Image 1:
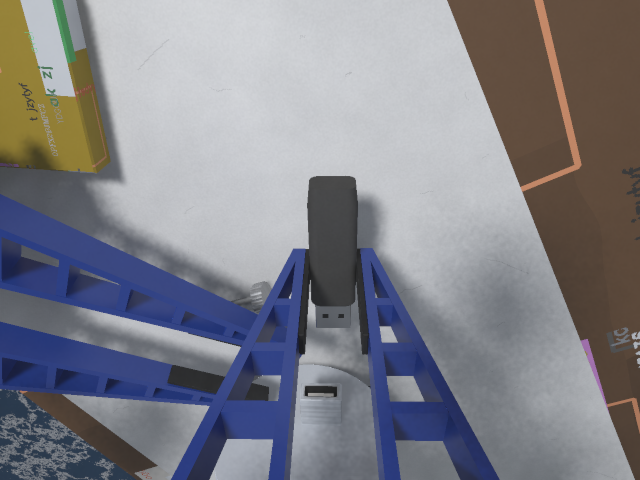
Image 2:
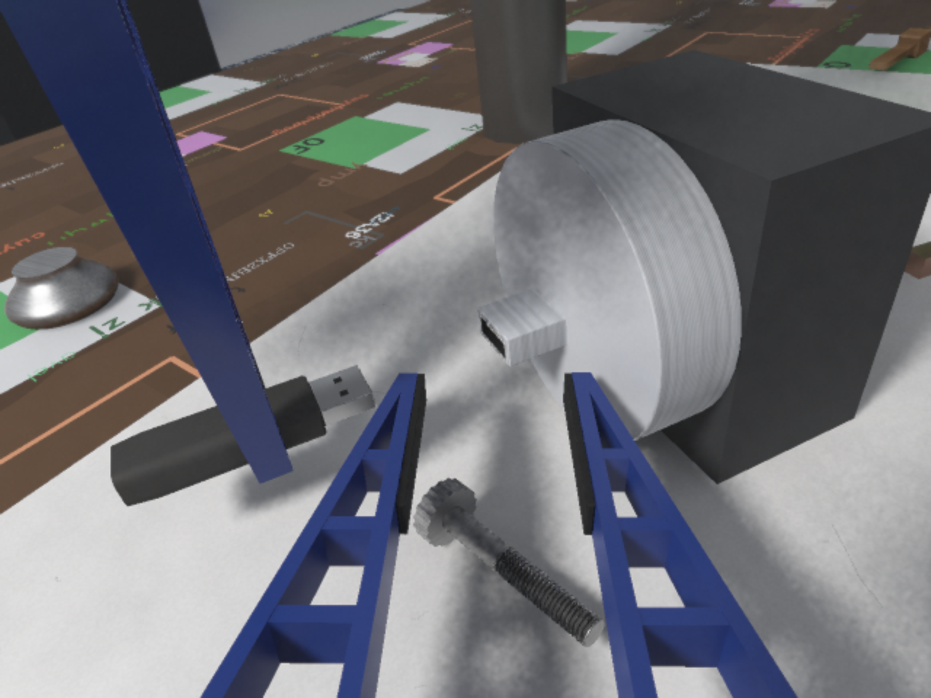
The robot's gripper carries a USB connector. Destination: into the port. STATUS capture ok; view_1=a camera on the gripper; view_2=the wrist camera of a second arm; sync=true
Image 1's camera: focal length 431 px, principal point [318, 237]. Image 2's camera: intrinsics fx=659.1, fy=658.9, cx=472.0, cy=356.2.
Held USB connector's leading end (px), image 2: [366, 385]
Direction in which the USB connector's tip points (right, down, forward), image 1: [0.02, 0.85, 0.53]
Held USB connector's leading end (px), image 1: [333, 323]
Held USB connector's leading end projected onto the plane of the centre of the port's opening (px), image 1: [333, 381]
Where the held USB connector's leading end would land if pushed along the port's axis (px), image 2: [485, 341]
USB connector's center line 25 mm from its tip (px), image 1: [332, 265]
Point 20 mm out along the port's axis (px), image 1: [319, 354]
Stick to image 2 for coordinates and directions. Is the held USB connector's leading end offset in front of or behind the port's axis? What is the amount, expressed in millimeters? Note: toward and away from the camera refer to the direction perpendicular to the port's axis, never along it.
7 mm behind
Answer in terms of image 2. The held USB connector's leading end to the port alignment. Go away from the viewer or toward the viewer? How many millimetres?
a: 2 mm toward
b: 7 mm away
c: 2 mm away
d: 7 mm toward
d
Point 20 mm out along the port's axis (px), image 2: [412, 365]
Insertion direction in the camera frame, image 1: [0.02, 0.85, 0.53]
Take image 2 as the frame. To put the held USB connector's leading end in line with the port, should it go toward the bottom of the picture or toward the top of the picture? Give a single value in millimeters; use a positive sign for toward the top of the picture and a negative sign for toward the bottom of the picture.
+1
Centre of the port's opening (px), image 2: [492, 336]
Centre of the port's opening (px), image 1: [320, 391]
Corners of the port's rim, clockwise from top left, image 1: [305, 385], [337, 386], [337, 396], [304, 396]
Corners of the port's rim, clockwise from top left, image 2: [480, 315], [503, 342], [505, 358], [482, 332]
